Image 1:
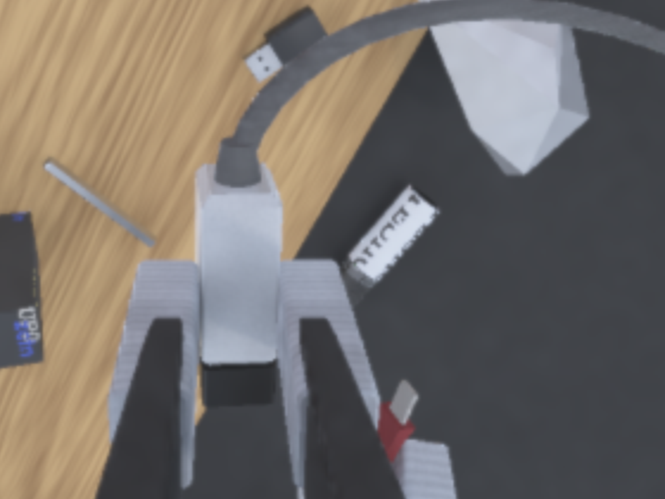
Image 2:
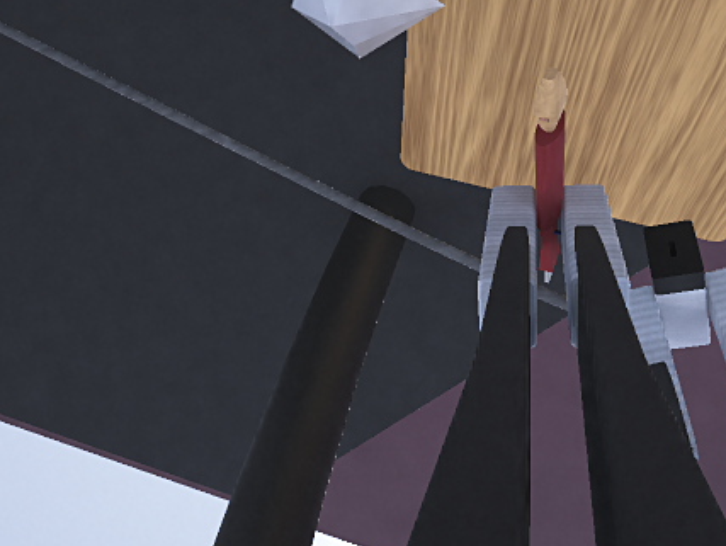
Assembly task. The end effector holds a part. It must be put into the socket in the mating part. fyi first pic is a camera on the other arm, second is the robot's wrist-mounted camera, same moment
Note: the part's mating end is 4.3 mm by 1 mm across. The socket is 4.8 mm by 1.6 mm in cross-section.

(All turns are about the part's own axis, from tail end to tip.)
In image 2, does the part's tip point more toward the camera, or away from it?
away

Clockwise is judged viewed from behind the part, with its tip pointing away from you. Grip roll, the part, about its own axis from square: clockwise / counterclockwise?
clockwise
